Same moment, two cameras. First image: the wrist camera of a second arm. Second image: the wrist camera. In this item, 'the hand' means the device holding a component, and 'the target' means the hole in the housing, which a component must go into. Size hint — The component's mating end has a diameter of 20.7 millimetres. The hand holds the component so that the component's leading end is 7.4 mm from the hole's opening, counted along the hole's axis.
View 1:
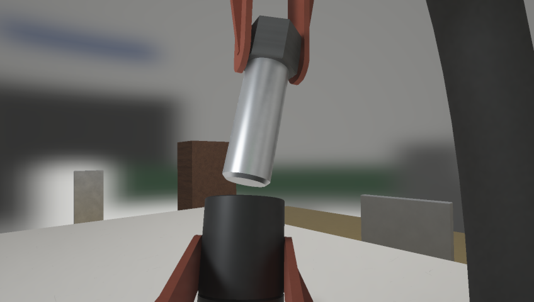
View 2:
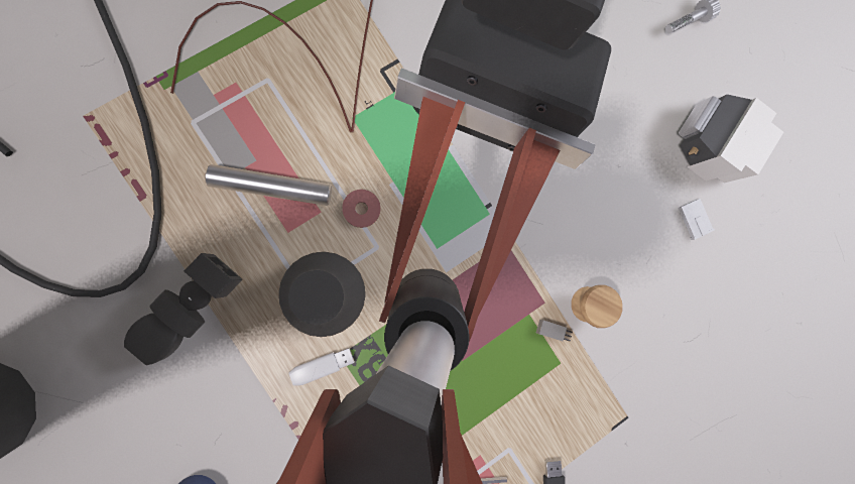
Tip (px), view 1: [245, 182]
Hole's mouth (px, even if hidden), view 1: [245, 199]
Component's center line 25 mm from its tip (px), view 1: [256, 127]
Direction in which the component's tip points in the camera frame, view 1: [-0.17, 0.95, -0.27]
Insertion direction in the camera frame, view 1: [-0.02, 0.96, -0.26]
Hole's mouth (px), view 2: [426, 338]
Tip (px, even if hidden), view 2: [426, 347]
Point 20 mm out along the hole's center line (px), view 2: [426, 359]
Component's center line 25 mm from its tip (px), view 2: [415, 373]
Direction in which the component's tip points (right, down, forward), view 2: [0.13, -0.12, 0.98]
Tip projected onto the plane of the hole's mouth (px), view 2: [426, 339]
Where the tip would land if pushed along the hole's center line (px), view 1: [244, 199]
